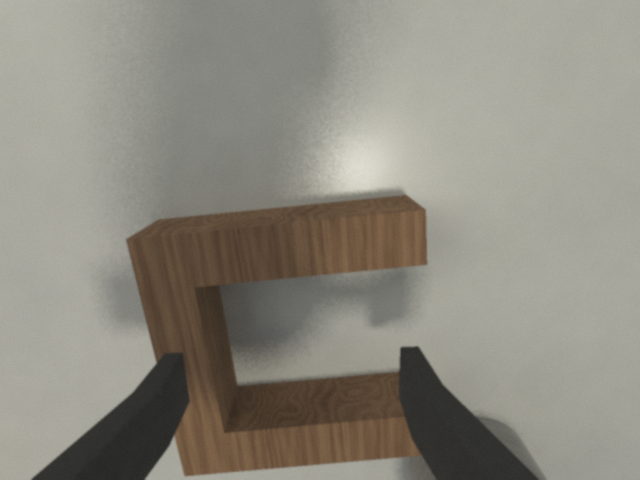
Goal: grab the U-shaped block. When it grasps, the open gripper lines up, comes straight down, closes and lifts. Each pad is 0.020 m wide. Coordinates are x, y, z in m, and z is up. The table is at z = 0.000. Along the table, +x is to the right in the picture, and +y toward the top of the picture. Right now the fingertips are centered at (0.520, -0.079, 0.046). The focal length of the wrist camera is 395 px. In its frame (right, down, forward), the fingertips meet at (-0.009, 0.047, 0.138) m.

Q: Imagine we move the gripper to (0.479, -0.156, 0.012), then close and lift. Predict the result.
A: The fingers miss it, and close on air.
